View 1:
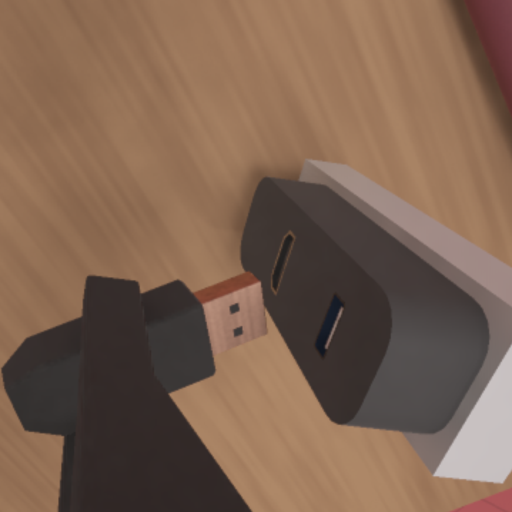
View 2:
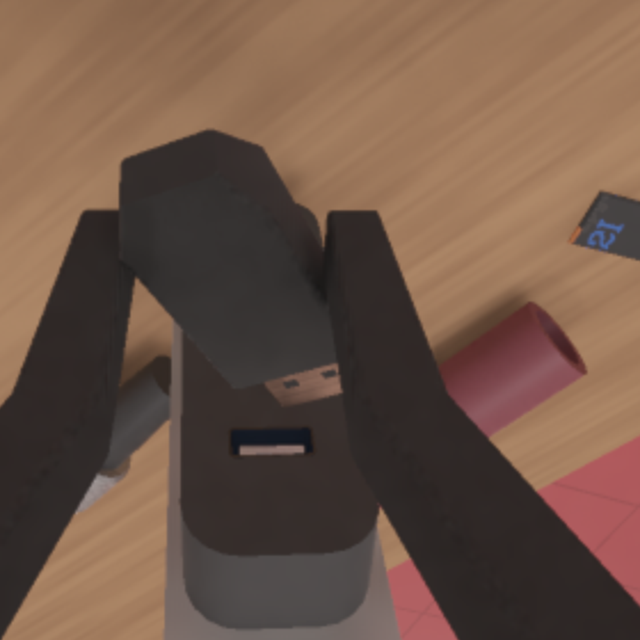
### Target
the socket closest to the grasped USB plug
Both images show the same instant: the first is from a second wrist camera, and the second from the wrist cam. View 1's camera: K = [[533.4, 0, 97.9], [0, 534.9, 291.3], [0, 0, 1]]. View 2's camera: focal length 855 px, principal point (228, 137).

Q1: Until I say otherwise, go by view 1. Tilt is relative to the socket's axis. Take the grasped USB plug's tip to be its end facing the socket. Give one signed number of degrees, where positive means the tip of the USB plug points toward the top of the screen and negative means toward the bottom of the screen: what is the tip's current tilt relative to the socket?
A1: 28
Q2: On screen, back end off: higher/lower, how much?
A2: Lower, 28°
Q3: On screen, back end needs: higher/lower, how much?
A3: Higher, 28°
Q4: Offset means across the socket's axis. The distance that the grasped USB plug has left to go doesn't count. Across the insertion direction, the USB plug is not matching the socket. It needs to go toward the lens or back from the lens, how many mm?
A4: Back from the lens, 7.5 mm.
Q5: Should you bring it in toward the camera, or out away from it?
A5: Out away from it
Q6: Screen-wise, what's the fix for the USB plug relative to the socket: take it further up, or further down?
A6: Take it further down on the screen.
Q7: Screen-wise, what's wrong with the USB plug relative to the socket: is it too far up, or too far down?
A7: It's too far up on the screen.
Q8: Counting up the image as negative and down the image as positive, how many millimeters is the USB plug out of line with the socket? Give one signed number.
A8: -2.8 mm
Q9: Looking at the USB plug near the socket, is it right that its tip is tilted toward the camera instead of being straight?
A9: No
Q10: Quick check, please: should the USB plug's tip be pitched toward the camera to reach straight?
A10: Yes
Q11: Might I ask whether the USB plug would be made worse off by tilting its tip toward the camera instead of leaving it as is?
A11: No
